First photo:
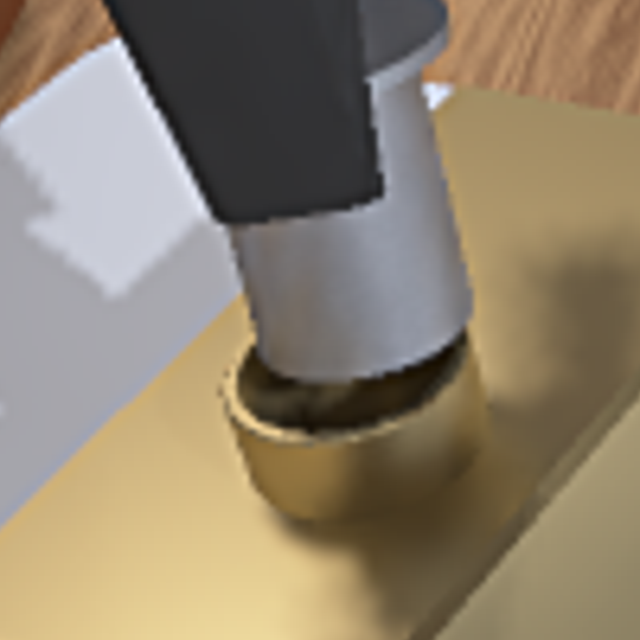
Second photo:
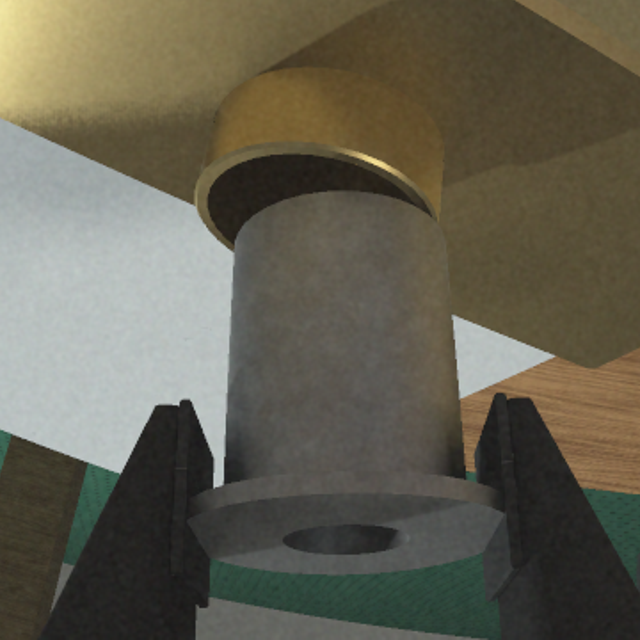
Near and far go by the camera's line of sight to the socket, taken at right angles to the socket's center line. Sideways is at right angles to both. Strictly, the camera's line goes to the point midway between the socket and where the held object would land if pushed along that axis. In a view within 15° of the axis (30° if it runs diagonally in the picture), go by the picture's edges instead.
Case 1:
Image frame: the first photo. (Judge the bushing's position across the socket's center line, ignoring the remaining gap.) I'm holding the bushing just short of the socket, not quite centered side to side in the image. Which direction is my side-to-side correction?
Leftward.
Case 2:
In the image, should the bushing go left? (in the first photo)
Yes
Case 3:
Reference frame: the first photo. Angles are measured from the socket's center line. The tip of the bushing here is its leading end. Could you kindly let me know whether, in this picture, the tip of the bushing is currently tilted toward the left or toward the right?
The tip is tilted toward the left.
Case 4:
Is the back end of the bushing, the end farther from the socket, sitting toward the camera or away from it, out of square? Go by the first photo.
Away from it
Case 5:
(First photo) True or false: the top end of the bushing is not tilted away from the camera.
False
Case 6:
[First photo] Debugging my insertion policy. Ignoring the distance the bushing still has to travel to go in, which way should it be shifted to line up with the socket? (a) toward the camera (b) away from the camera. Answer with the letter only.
a
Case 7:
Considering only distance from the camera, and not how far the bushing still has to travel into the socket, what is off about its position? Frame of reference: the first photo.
It is too far from the camera
